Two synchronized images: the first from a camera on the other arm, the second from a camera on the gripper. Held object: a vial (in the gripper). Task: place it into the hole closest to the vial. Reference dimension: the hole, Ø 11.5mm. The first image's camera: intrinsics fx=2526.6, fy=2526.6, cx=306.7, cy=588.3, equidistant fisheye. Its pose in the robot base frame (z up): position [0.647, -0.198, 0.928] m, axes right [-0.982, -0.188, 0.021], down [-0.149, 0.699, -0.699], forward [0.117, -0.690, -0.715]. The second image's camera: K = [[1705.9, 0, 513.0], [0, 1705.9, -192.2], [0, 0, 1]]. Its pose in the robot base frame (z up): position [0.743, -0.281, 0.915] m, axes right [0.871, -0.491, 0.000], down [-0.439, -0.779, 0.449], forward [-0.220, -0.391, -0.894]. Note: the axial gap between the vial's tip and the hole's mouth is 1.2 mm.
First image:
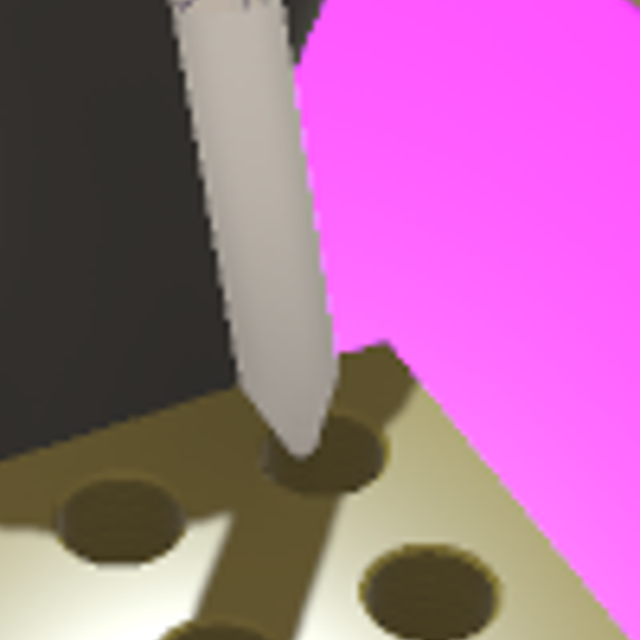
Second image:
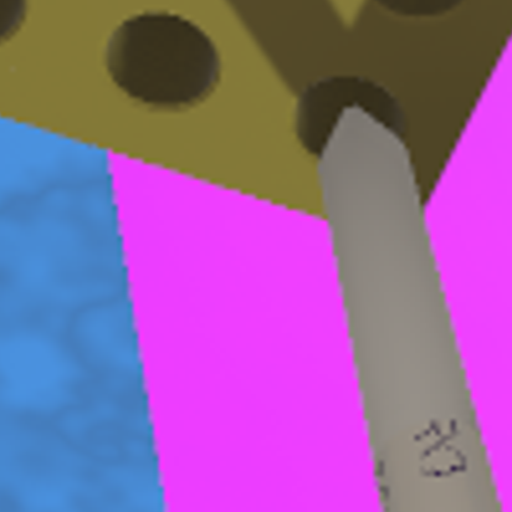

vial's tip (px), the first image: (302, 449)
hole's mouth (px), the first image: (323, 450)
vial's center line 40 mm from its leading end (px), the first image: (236, 55)
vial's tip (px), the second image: (352, 115)
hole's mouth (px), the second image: (347, 125)
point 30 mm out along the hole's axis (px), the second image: (318, 332)
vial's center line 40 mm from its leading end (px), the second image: (417, 405)
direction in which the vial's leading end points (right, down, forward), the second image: [-0.22, -0.45, 0.87]
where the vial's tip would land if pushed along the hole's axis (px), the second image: (353, 108)
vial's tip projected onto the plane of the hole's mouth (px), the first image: (302, 458)
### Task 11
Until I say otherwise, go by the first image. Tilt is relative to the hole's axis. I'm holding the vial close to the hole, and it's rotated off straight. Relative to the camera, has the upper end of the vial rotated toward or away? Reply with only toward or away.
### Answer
away
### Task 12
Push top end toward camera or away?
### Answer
toward
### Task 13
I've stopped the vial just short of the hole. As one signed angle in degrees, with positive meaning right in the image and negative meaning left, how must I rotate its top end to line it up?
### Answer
9°
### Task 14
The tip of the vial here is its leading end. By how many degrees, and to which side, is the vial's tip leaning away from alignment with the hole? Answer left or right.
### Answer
9 degrees, right
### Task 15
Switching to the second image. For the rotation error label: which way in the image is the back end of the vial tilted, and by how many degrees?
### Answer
Right, 13°
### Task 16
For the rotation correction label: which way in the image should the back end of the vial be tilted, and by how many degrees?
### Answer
Left, 13°
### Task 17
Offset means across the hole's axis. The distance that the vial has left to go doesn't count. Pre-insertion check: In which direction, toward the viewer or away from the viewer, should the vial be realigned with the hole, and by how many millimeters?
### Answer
Away from the viewer, 2 mm
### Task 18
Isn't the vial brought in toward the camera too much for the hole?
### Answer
Yes
